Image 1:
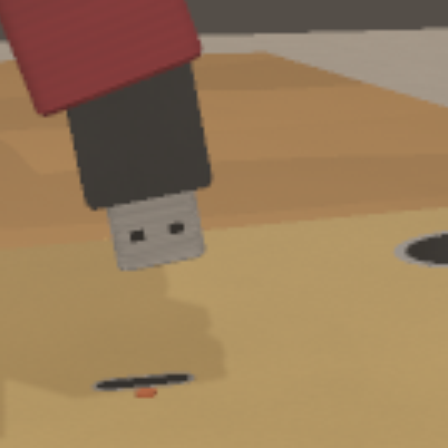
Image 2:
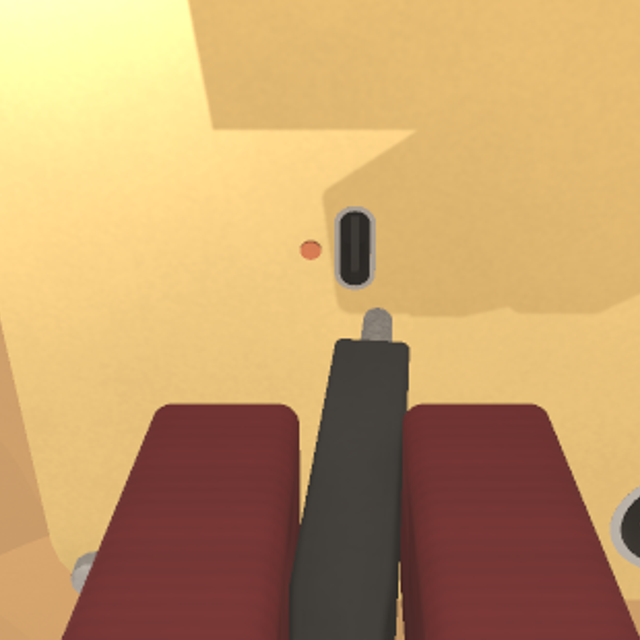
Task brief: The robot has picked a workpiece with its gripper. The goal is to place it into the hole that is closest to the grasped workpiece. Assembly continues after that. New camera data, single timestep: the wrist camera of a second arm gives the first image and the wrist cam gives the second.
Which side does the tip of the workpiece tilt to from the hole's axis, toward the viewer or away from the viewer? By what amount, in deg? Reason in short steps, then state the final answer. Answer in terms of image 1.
If it were straight, the workpiece would be seen about 76° from end-on
It's seen about 71° from end-on
Its back end leans 76 - 71 = 5° toward the viewer, so its tip points away from the viewer
=> Away, 5 degrees

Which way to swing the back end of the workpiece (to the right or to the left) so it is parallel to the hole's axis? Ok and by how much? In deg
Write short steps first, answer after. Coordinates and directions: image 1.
Tip at (162, 261)
10 mm back along its center line: (142, 159)
If it were straight, that would be at (153, 155)
The difference has a component of 11.2 px to the left
At about 10.97 px/mm, that's 11.2 / 10.97 = 1.0 mm
Its back end leans asin(1.0 / 10) = 6° that way, so its tip points to the right
=> Right, 6 degrees

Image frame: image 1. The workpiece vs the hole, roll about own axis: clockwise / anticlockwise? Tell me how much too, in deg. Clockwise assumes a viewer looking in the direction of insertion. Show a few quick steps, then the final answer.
Across its tip, its midline runs from (118, 269) to (205, 252)
Matched to the hole, that would run from (118, 269) to (205, 252)
So it's rolled about 0°
=> 0 degrees

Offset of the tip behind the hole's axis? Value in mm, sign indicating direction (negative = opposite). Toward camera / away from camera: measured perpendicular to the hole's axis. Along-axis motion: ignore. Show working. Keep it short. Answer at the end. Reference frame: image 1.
Image 1: tip at (162, 261), hole at (143, 382)
Image 2: tip at (377, 347), hole at (355, 248)
Let g be the gap along the axis, d the offset away from image 1's camera, and s the offset to the right in image 1
s ≈ 2.7 mm
In image 1 it looks 11.0 mm out along the axis: 0.96 g + 0.29 d = 11.0
In image 2 it looks 1.9 mm across the axis (right is positive): 1.0 d - 0.04 s = 1.9
Solving: g = 10.9 mm, d = 2.0 mm
=> 2.0
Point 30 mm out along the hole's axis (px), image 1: (114, 61)
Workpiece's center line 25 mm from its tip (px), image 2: (350, 578)
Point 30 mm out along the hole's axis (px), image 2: (356, 503)
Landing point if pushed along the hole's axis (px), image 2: (374, 272)
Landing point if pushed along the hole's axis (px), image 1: (171, 373)

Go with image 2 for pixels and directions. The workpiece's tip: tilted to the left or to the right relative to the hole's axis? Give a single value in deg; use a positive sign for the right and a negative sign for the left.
5
